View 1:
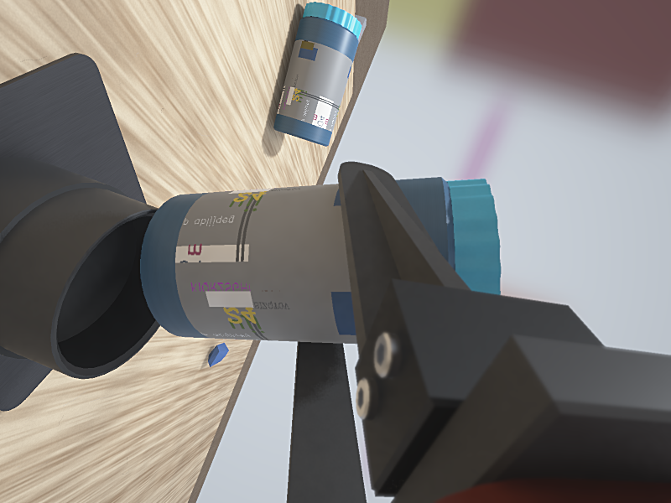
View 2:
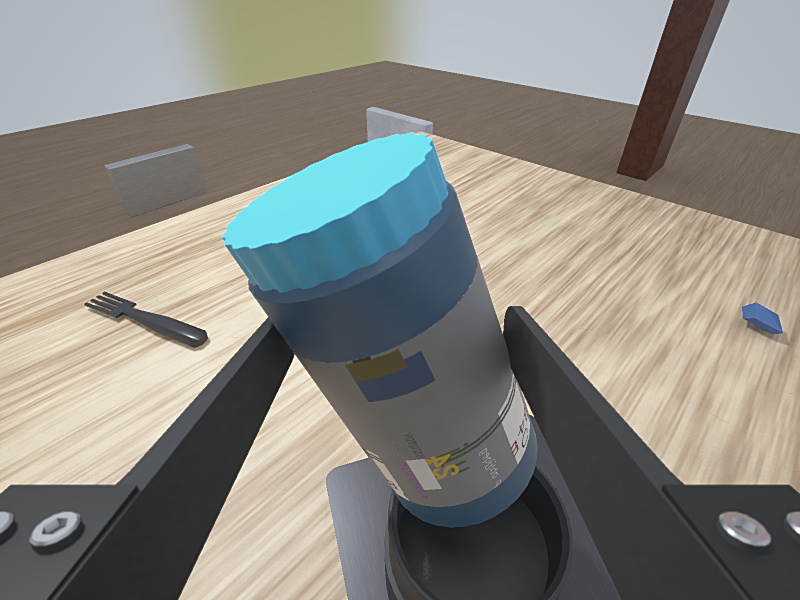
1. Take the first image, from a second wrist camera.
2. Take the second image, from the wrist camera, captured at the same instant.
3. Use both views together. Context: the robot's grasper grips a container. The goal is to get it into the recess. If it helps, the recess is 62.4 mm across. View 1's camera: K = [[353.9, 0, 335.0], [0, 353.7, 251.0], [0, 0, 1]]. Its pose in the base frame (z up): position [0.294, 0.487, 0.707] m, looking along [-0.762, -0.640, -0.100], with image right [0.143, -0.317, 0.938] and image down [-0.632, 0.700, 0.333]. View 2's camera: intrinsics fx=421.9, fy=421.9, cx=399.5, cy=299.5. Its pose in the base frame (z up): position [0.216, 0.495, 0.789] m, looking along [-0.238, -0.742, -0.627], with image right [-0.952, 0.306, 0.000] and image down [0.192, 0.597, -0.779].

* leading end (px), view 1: (190, 265)
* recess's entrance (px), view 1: (134, 292)
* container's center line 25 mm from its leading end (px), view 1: (242, 264)
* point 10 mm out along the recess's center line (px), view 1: (157, 301)
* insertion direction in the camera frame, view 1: [-0.94, -0.33, 0.10]
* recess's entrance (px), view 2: (478, 515)
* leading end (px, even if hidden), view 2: (460, 452)
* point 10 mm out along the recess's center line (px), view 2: (481, 503)
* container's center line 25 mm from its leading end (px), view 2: (441, 413)
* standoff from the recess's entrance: 10.7 mm
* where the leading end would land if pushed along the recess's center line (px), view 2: (458, 466)
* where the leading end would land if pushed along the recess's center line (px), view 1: (168, 256)

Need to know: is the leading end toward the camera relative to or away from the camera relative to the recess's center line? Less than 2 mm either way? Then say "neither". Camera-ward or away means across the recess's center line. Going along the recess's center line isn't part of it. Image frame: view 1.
away

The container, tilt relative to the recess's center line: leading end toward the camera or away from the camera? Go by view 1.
away

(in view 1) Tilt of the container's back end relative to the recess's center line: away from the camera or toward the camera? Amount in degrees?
13° toward

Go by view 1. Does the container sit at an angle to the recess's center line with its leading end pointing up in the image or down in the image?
down
